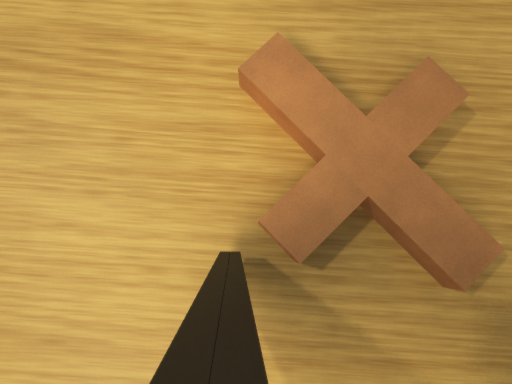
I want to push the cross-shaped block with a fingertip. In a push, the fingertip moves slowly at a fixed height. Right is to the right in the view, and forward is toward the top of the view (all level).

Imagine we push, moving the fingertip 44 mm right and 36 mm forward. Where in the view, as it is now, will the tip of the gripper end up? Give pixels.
(326, 187)

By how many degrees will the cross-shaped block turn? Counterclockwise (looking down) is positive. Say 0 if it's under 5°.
0
